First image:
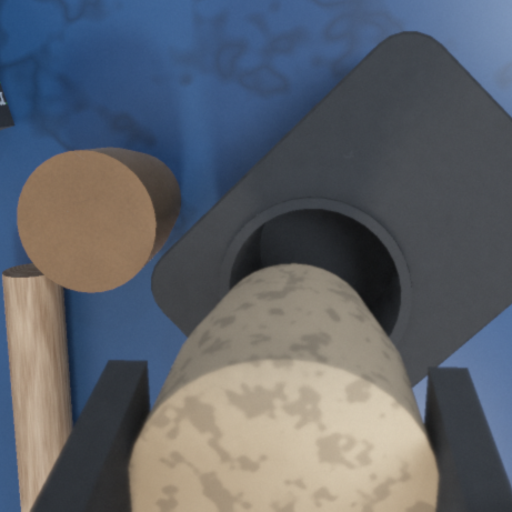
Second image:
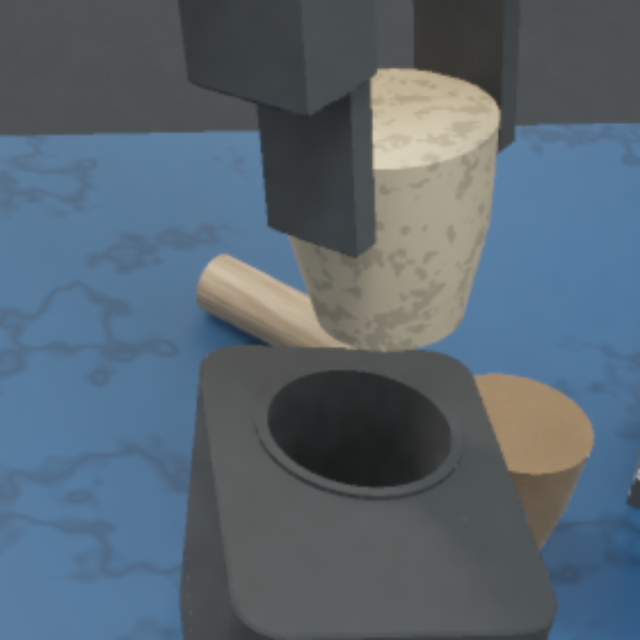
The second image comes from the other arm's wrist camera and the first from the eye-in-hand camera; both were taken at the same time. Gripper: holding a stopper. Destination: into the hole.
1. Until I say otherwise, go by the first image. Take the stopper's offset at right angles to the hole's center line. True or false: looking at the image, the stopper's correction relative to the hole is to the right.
True
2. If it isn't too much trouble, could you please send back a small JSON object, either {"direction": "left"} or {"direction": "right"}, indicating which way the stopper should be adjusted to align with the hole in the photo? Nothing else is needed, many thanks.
{"direction": "right"}
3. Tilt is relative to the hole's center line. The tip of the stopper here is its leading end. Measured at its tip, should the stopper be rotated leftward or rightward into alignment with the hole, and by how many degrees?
Rightward, 8°
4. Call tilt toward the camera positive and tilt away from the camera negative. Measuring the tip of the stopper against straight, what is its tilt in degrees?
+7°
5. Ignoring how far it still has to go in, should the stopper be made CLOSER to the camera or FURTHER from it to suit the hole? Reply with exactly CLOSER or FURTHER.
FURTHER
